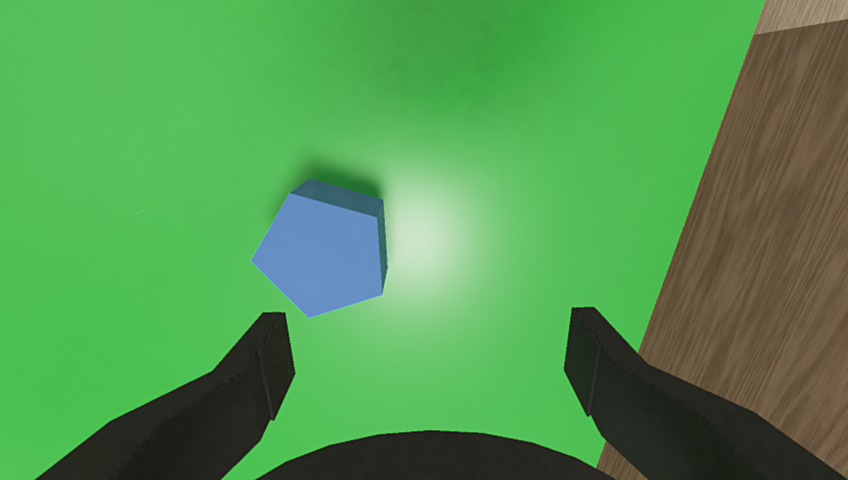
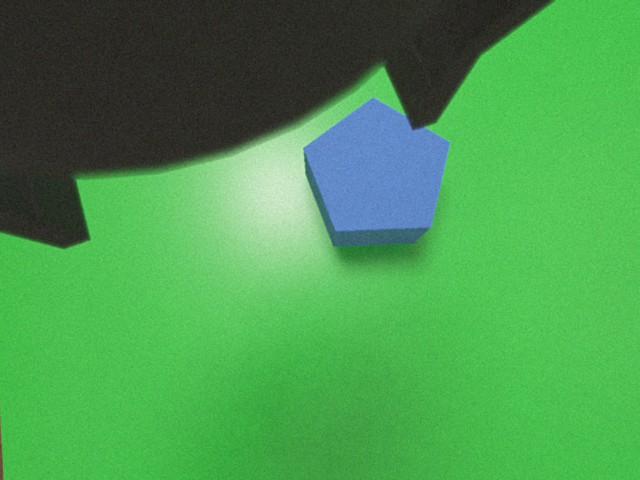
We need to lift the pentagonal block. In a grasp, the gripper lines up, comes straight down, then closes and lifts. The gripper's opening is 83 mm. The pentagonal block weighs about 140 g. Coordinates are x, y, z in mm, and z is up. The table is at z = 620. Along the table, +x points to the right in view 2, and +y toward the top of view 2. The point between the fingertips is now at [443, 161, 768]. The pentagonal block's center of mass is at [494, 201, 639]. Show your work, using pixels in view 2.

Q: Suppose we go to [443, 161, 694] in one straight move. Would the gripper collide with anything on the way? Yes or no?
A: Path of the gripper's tip: [243, 144] to [274, 222]
Height above the table: 148 mm to 74 mm
Nothing is in the way.
Answer: No
